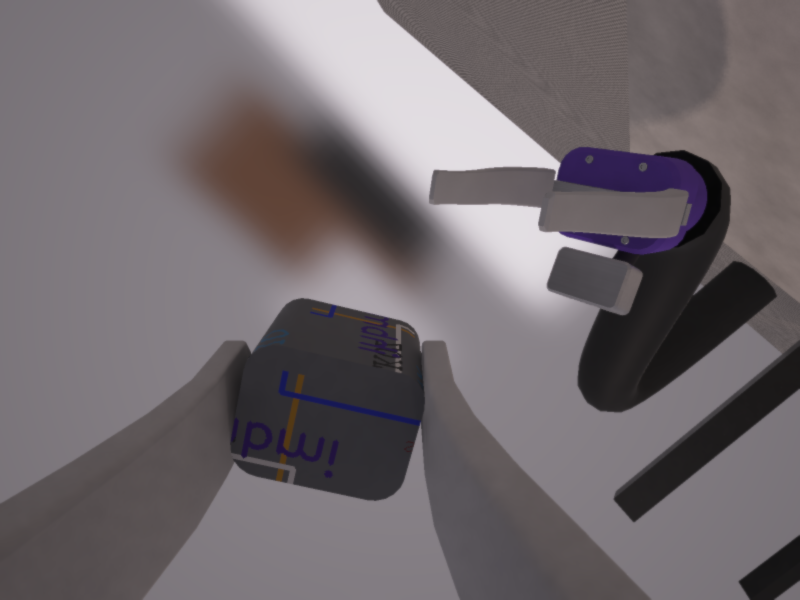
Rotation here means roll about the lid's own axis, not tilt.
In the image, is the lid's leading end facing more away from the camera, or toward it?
Away

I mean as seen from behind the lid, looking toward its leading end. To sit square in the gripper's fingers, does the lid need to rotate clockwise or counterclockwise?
Counterclockwise

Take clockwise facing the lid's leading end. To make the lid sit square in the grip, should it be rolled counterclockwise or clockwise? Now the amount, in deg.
Clockwise, 14 deg
